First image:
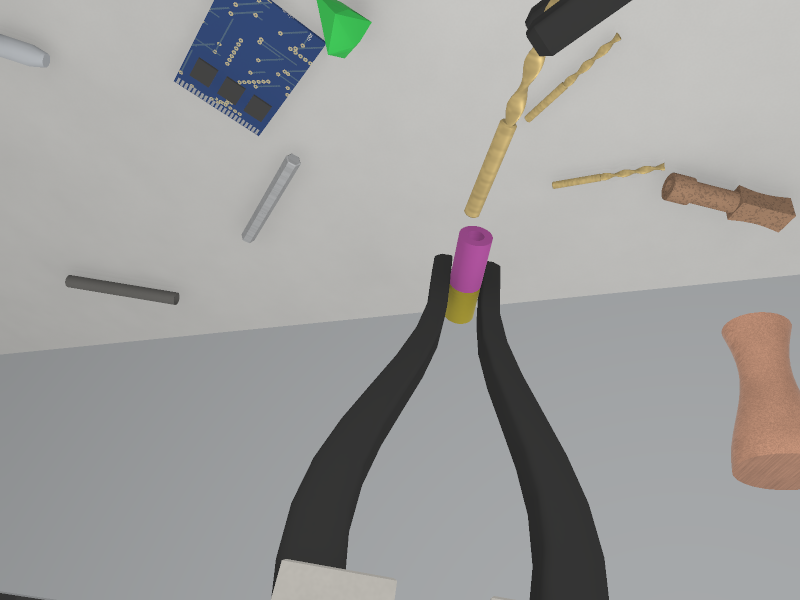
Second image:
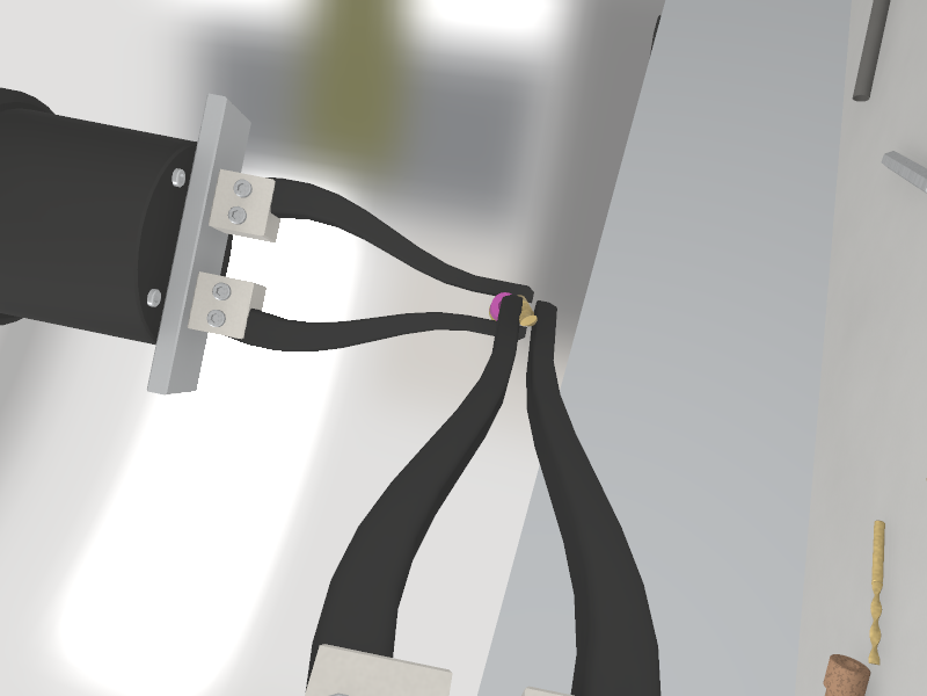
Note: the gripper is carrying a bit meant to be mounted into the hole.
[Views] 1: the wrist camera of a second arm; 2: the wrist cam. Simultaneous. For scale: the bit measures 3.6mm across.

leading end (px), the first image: (471,214)
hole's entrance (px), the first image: (476,235)
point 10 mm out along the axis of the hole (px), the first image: (484,197)
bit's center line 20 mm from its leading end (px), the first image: (503,135)
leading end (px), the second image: (519,301)
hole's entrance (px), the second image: (505,306)
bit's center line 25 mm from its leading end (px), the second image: (523,309)
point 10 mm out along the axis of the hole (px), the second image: (507,303)
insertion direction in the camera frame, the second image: [0.01, 0.01, 1.00]
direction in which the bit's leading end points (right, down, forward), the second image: [0.05, -0.14, 0.99]
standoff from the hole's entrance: 3.2 mm
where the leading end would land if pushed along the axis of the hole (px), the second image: (518,302)
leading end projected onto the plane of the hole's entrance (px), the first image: (468,225)

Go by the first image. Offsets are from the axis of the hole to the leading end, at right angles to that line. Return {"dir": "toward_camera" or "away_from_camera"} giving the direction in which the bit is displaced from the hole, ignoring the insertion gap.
{"dir": "away_from_camera"}

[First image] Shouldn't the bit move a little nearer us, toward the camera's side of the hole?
Yes

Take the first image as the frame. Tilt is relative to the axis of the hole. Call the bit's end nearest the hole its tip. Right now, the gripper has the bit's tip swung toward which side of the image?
Left

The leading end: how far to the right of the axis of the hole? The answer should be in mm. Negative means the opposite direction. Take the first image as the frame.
-2.1

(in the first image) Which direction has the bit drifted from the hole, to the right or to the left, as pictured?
It has drifted to the left.
